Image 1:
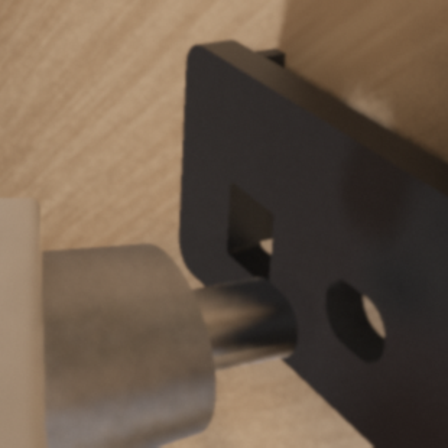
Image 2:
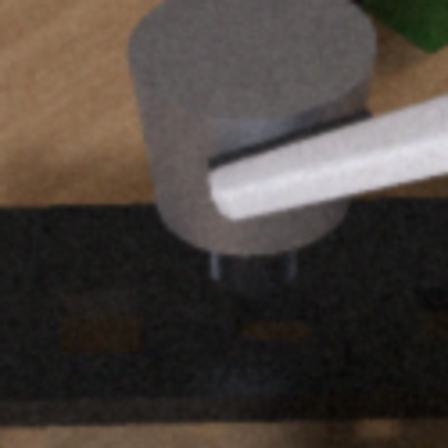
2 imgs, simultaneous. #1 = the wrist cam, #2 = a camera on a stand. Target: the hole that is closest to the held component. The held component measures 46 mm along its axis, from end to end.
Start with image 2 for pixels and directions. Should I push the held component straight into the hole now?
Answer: Not yet. Tilt the held component's back end 3 degrees right, pivoting on its leading end. Move the held component 4.3 mm right. Then push it straight in.
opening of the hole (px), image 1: (354, 321)
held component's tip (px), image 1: (275, 315)
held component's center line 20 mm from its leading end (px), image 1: (140, 342)
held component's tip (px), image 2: (254, 270)
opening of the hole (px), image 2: (278, 317)
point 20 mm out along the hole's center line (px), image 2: (285, 228)
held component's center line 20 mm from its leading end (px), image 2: (253, 177)
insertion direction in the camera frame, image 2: [0.00, 0.59, 0.81]
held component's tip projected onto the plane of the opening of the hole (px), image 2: (251, 314)
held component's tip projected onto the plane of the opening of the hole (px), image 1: (336, 301)
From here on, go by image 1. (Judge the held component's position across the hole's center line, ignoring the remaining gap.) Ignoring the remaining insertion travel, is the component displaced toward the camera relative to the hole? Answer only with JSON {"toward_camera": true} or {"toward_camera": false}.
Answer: {"toward_camera": false}
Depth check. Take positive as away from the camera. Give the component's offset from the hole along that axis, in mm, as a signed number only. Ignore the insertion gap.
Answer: +2.9
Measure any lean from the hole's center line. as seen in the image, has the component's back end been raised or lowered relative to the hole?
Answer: it's been raised.
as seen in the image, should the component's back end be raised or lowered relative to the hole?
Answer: it should be lowered.
